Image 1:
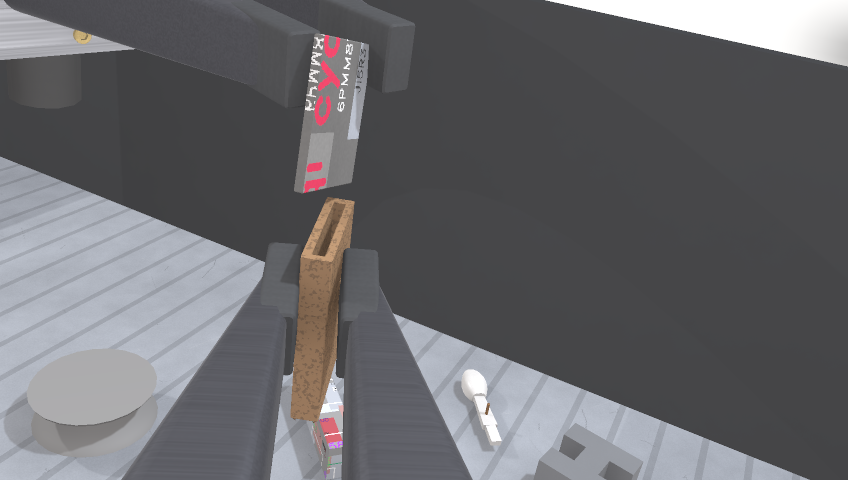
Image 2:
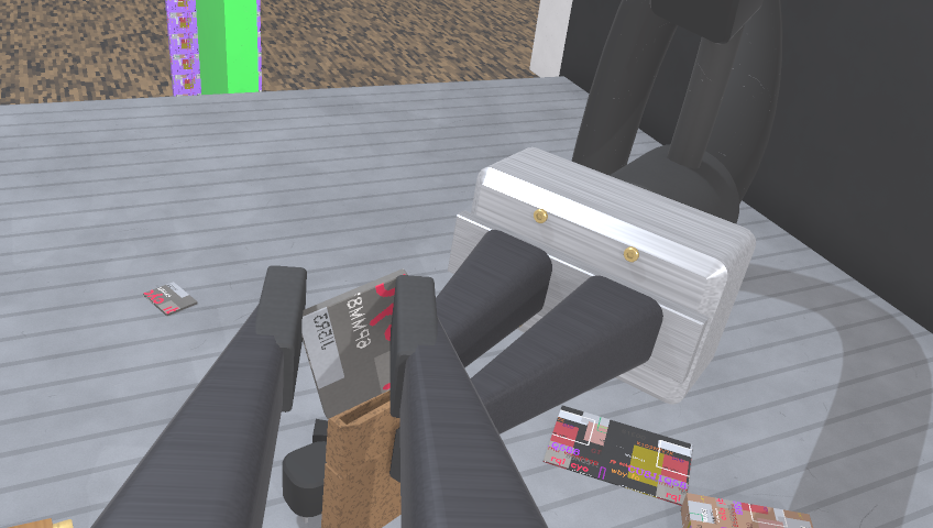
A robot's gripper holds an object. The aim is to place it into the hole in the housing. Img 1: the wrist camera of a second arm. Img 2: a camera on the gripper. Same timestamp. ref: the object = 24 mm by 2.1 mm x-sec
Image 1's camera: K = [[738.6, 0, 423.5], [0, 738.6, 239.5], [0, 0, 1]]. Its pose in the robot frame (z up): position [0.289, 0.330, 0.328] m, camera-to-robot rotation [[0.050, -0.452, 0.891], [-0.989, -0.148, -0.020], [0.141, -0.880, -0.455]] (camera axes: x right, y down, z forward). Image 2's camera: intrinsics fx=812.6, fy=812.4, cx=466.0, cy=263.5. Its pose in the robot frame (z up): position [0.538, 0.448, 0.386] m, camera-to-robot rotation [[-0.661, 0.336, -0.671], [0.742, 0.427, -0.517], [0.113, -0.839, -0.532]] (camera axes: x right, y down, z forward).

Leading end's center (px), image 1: [324, 187]
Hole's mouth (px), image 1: [329, 227]
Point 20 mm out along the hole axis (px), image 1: [337, 142]
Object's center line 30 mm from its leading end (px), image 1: [344, 49]
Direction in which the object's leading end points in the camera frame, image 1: [-0.17, 0.96, 0.23]
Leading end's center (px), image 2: [374, 393]
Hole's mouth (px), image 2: [383, 398]
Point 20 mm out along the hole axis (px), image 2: [390, 330]
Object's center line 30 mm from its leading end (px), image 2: [353, 299]
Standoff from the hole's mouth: 6.5 mm
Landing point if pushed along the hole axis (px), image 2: [372, 415]
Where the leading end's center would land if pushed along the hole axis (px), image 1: [322, 213]
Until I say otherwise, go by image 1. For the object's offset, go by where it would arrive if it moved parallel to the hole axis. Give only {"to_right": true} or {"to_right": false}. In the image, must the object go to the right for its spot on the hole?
{"to_right": true}
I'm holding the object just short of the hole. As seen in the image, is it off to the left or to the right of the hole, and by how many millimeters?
To the left, 1.8 mm
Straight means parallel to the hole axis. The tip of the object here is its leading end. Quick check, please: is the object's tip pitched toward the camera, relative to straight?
Yes
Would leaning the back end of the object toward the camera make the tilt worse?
No
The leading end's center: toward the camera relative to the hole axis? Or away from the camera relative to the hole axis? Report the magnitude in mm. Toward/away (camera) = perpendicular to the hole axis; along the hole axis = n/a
Away, 6.2 mm
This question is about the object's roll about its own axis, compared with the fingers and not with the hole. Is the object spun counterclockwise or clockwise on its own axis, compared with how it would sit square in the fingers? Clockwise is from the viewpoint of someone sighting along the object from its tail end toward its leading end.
Counterclockwise
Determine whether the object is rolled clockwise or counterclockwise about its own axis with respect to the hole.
Clockwise
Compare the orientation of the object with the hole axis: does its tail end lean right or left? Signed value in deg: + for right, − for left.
3
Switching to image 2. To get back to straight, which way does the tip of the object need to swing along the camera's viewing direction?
Toward the camera
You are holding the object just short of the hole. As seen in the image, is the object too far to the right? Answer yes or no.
No
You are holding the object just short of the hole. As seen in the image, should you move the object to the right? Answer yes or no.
Yes
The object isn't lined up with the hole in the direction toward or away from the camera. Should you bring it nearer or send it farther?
Farther
